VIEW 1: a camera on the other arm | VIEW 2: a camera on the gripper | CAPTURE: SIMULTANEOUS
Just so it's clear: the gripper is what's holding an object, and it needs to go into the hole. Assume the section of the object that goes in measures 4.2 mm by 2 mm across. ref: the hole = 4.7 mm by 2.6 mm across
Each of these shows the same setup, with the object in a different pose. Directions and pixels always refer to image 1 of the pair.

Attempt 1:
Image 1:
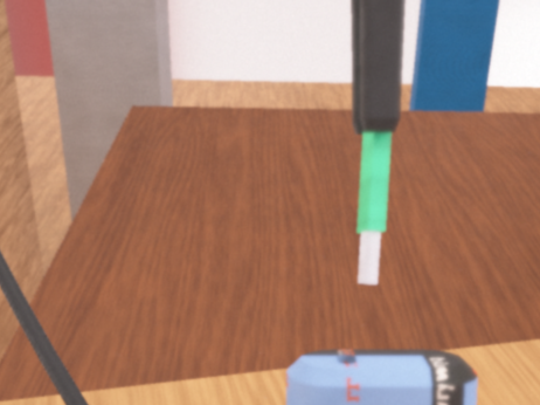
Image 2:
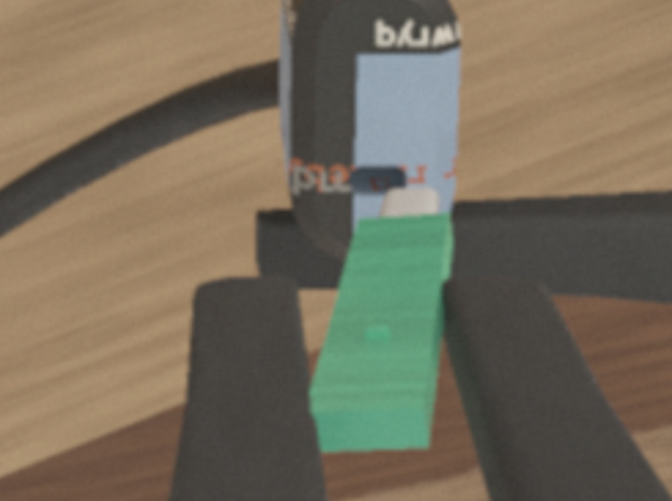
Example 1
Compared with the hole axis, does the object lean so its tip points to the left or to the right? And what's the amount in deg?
3 degrees left
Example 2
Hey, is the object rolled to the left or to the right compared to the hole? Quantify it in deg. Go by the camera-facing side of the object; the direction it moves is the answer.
8 degrees right
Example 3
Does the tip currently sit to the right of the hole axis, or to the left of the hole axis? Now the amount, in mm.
3 mm right
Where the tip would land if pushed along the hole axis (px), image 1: (366, 361)
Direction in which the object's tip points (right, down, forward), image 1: [-0.06, 1.00, -0.01]

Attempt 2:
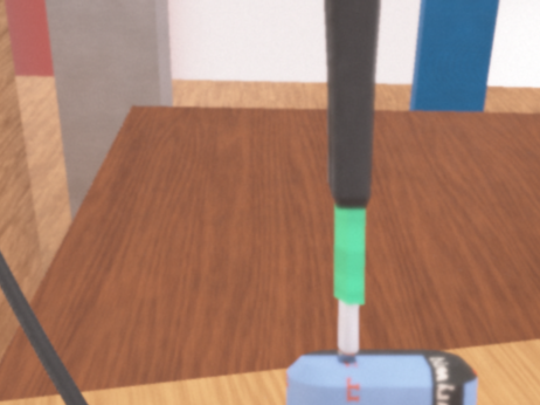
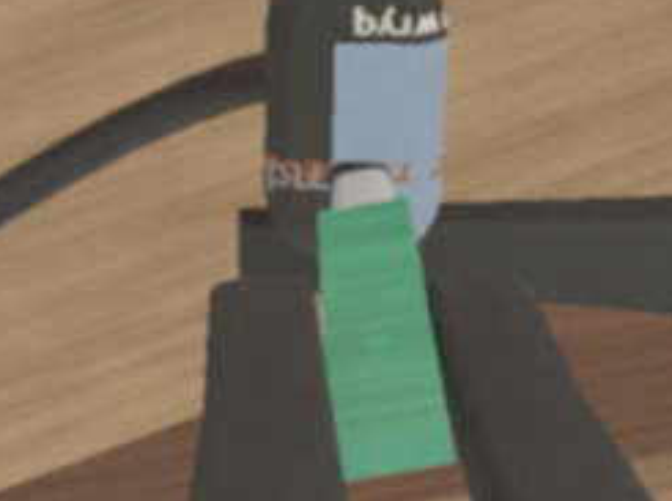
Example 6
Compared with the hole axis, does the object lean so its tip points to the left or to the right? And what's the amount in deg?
0 degrees
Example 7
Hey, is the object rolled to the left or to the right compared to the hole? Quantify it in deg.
12 degrees right
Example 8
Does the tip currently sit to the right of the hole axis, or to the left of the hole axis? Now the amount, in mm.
0 mm
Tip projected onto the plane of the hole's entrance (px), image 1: (347, 359)
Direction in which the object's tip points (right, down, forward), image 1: [0.00, 0.99, 0.17]

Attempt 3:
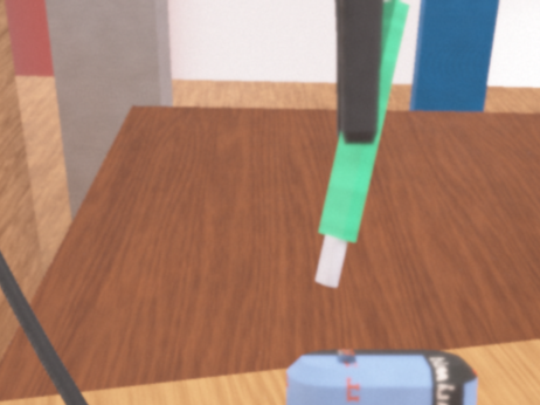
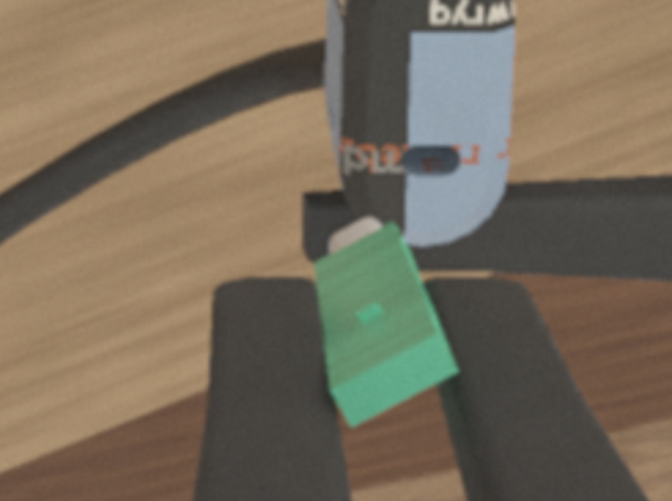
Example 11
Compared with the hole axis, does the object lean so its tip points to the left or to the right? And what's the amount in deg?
12 degrees left
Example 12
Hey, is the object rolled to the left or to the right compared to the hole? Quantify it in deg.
29 degrees right
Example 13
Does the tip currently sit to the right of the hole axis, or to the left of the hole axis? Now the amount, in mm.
3 mm left
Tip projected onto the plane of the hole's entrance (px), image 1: (325, 346)
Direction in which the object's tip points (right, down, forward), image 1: [-0.21, 0.97, 0.13]

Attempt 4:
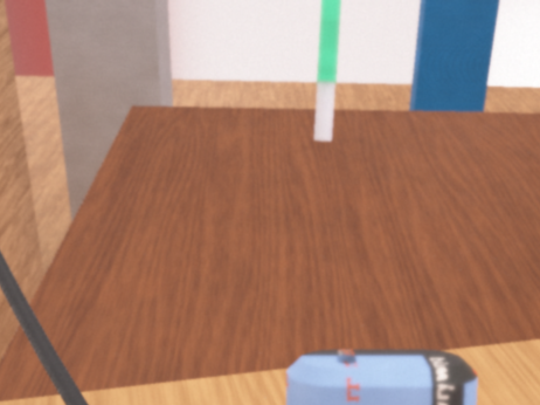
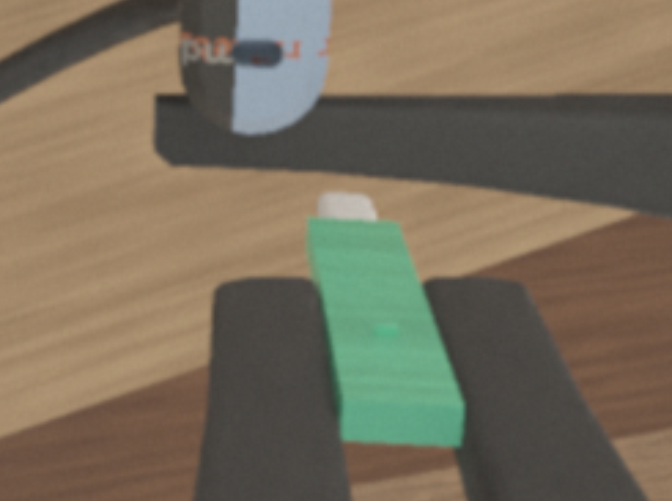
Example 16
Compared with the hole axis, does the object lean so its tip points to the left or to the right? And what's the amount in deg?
3 degrees left
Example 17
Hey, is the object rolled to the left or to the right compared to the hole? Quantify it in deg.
1 degree left
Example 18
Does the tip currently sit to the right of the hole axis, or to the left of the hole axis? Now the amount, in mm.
3 mm left
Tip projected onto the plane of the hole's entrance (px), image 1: (321, 370)
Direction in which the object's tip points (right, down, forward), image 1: [-0.05, 0.99, 0.16]

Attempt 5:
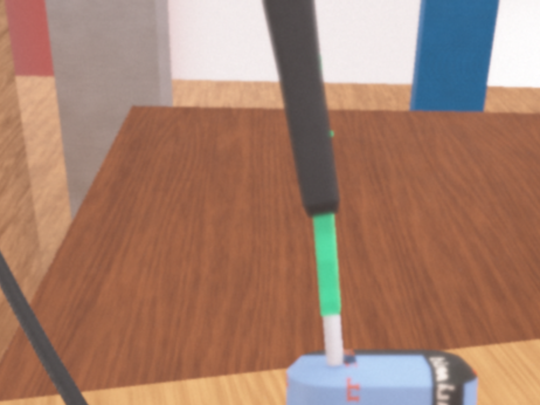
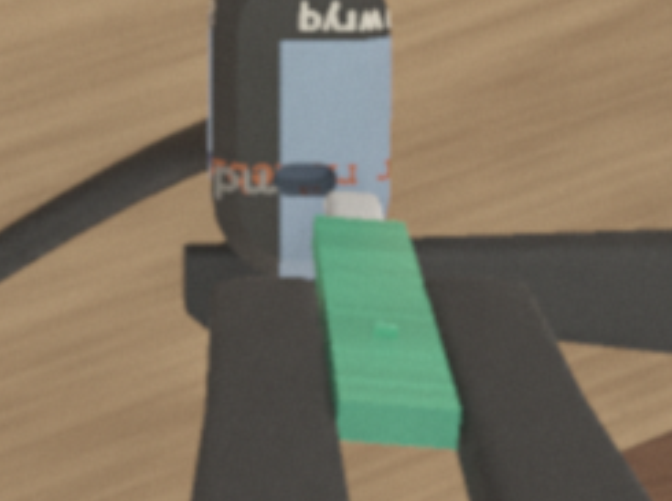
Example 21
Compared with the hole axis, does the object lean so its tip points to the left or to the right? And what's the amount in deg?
5 degrees right
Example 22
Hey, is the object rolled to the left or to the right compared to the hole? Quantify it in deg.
4 degrees left
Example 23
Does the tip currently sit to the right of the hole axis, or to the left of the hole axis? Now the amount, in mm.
2 mm left
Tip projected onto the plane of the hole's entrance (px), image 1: (335, 366)
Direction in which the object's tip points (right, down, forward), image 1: [0.08, 0.99, 0.14]

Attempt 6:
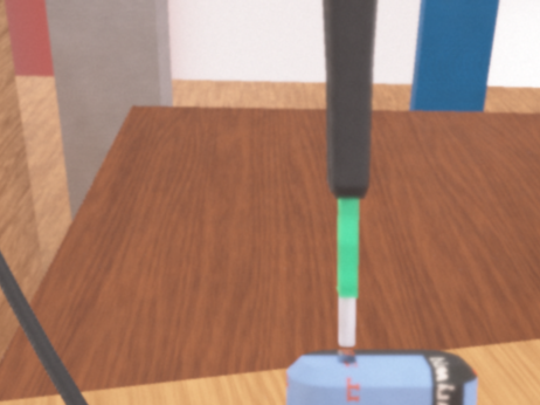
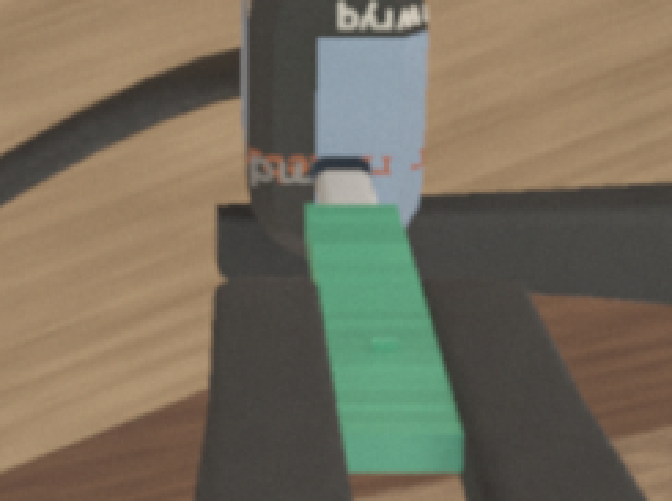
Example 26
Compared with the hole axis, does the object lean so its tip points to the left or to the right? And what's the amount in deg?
0 degrees
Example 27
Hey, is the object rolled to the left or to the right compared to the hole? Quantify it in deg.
0 degrees
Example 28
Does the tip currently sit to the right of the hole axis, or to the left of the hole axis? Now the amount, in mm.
0 mm
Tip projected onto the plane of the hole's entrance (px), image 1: (346, 359)
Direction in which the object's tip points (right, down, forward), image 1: [0.00, 0.99, 0.17]
